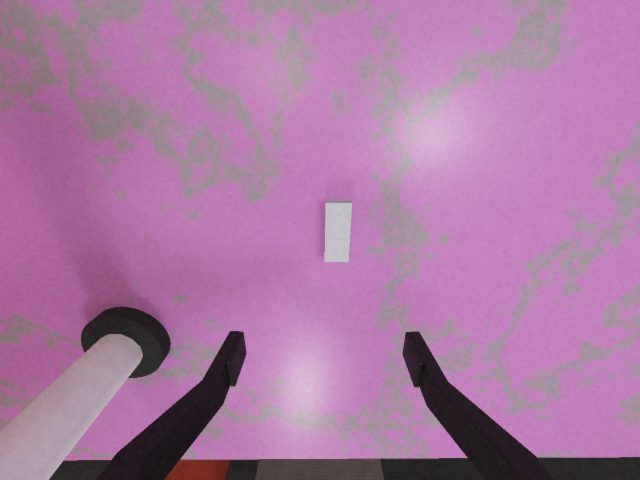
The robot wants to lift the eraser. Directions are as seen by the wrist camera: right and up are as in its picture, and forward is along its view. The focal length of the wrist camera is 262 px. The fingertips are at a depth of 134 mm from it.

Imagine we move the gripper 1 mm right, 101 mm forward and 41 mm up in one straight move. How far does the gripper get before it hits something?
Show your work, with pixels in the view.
Path of the gripper's tip: (324, 342) to (324, 252)
Height above the table: 138 mm to 29 mm
Nothing is in the way.
Answer: All the way
